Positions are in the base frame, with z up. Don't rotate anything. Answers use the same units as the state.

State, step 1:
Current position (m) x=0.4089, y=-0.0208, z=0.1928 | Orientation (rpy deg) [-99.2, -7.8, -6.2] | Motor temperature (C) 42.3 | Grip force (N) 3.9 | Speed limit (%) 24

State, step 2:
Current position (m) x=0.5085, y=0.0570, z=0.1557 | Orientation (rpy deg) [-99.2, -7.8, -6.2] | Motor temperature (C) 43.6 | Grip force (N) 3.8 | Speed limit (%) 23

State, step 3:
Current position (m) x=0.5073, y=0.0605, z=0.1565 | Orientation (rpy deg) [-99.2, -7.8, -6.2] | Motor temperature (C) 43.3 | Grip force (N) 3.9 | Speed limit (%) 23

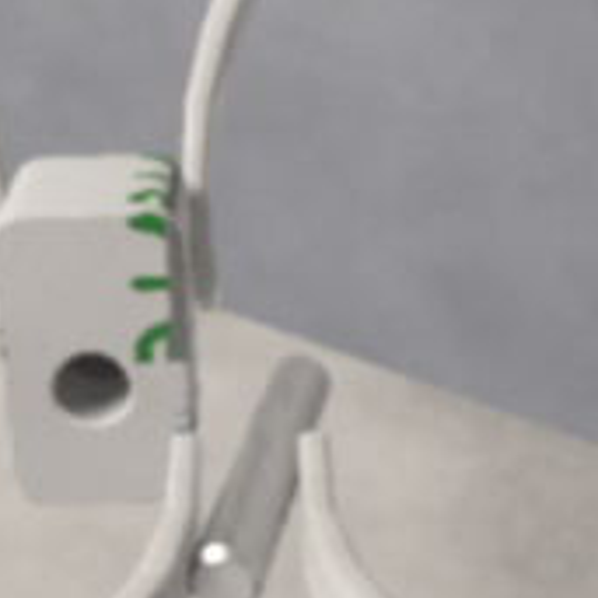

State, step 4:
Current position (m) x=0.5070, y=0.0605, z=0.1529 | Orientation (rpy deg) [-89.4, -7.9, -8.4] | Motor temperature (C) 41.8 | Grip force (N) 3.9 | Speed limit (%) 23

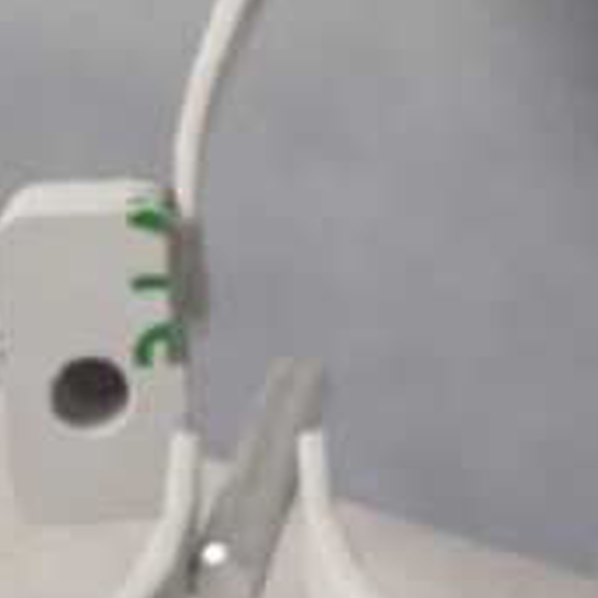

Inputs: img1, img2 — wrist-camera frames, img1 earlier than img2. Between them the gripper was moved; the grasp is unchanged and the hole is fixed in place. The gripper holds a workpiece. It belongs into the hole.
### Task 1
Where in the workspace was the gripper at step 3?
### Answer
x=0.5073, y=0.0605, z=0.1565
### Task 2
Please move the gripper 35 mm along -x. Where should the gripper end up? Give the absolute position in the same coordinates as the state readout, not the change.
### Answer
x=0.4720, y=0.0605, z=0.1529
